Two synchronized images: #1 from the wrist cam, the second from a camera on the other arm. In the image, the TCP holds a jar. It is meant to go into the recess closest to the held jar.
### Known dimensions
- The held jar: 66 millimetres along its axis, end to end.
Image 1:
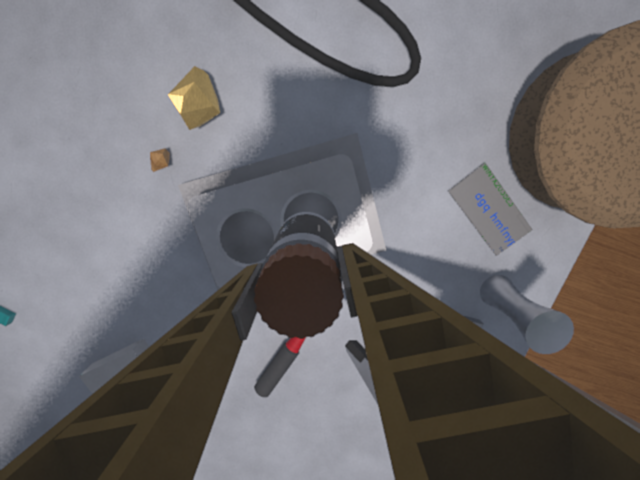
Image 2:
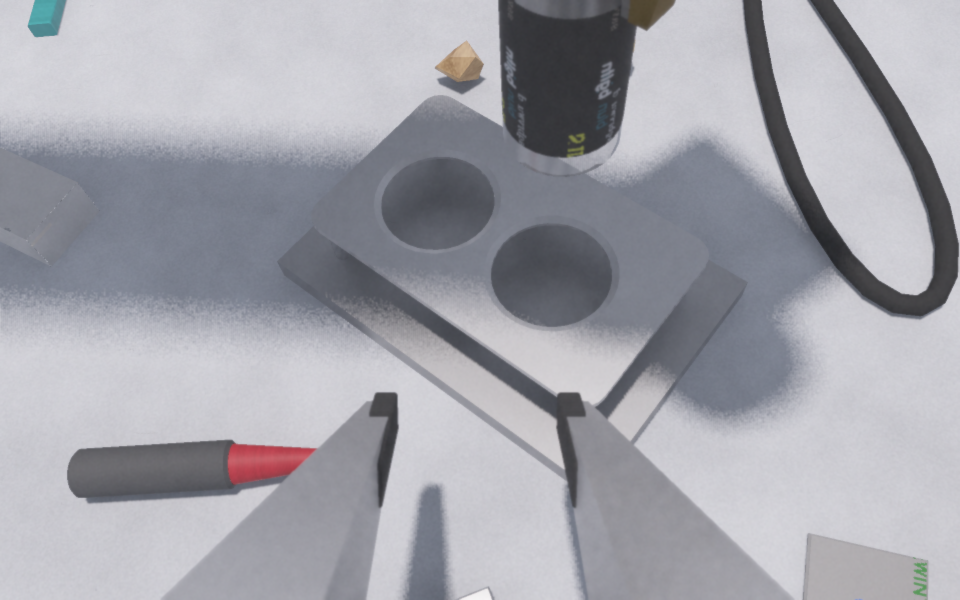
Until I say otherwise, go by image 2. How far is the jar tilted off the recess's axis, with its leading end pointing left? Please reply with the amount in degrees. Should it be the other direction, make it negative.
1
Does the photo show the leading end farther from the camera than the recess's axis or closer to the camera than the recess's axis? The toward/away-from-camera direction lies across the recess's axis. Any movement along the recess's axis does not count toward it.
farther
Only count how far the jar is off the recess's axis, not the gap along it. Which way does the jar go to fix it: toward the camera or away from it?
Toward the camera, 1.8 mm.
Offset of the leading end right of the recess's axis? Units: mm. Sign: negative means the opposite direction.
1.2
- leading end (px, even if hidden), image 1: [306, 238]
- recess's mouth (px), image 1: [311, 220]
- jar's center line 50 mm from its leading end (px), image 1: [301, 277]
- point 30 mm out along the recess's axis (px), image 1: [309, 231]
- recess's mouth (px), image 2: [551, 271]
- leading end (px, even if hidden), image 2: [561, 136]
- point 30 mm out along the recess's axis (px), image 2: [553, 205]
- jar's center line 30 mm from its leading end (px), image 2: [567, 27]
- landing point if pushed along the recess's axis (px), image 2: [556, 265]
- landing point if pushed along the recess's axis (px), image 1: [310, 217]
